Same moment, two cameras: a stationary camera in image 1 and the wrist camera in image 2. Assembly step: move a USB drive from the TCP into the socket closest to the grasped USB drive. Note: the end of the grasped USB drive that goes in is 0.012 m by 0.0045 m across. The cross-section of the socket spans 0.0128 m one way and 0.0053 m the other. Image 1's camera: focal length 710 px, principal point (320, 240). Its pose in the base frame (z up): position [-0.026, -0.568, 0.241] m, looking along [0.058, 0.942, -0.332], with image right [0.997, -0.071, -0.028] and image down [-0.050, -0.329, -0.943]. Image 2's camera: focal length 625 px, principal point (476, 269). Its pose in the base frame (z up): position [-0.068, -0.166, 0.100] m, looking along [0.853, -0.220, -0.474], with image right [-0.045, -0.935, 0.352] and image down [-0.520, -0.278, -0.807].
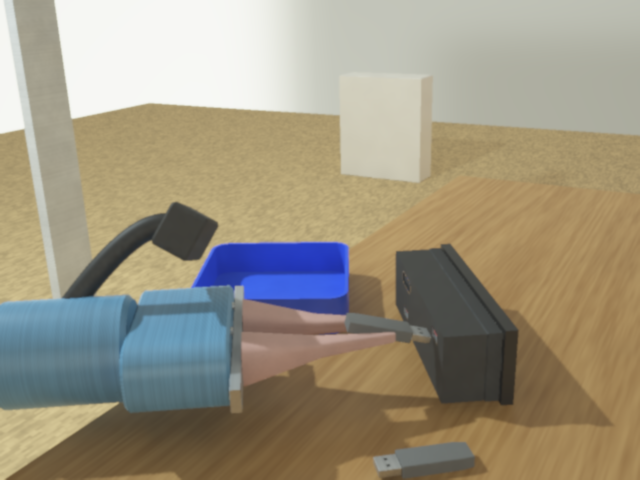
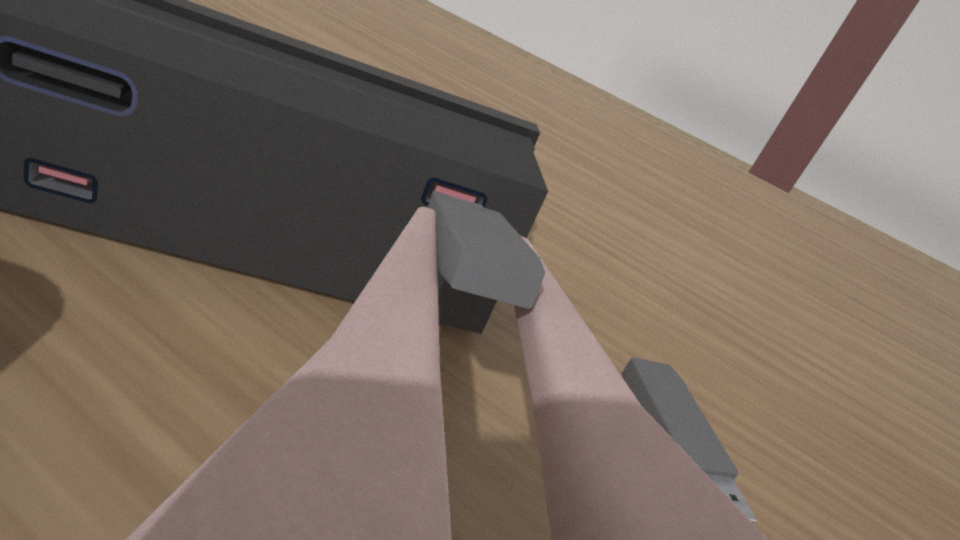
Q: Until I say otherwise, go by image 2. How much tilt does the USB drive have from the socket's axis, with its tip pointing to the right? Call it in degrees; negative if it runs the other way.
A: -6.5
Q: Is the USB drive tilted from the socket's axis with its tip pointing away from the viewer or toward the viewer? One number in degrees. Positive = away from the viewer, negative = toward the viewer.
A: 13.1
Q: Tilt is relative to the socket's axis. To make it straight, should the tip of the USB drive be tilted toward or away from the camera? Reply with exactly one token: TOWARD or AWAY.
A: TOWARD
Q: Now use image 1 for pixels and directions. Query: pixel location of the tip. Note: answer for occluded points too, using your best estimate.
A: (428, 335)
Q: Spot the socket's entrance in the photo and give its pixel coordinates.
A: (434, 335)
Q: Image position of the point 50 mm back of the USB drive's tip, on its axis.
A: (348, 322)
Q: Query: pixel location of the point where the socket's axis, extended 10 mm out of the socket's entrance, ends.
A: (418, 336)
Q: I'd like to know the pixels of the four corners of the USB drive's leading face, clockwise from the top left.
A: (426, 328), (431, 337), (429, 343), (424, 334)
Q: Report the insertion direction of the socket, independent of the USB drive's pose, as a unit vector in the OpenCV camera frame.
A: [1.00, -0.06, 0.08]
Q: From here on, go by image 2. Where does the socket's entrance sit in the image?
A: (454, 199)
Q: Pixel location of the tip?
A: (455, 206)
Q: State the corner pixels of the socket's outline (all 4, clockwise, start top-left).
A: (431, 180), (484, 197), (476, 216), (424, 200)
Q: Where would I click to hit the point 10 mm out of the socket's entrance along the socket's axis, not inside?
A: (455, 218)
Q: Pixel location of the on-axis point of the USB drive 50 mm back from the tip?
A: (497, 277)
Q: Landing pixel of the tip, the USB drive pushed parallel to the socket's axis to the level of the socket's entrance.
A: (454, 199)
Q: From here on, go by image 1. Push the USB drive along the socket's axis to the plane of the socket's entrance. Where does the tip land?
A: (434, 335)
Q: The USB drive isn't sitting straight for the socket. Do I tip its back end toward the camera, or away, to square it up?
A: Away
